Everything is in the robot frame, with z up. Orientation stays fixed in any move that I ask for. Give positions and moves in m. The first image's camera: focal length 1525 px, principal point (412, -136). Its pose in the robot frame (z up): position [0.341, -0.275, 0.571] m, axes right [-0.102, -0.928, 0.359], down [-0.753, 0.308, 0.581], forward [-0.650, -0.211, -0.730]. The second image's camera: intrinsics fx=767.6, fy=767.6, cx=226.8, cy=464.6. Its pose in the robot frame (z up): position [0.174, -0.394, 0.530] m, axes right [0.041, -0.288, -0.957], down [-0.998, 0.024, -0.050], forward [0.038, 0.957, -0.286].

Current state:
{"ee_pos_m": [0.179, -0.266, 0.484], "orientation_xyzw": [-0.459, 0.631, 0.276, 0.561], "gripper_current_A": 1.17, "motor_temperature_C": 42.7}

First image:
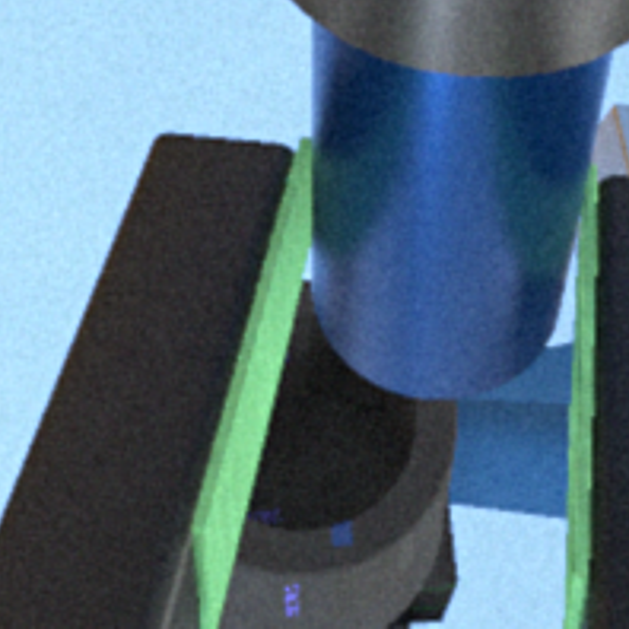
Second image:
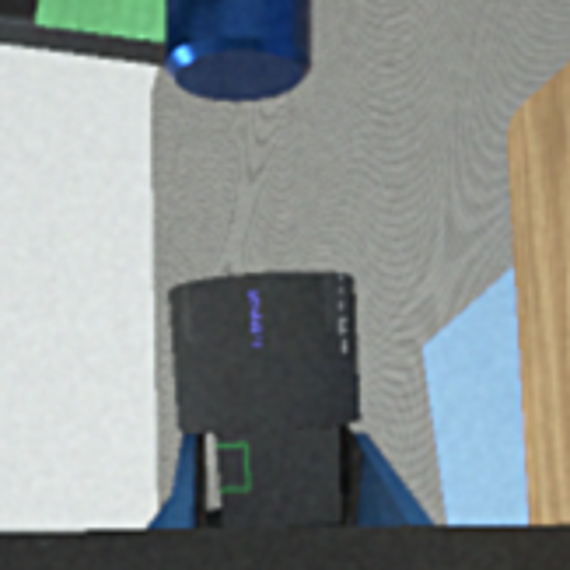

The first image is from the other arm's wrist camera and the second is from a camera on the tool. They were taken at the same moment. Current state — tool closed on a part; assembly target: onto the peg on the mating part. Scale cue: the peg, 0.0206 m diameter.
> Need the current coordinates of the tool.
[0.179, -0.266, 0.484]
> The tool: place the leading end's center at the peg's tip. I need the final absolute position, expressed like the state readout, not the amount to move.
[0.204, -0.279, 0.493]
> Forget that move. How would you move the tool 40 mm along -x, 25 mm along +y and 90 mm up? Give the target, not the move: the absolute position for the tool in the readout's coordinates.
[0.139, -0.241, 0.574]
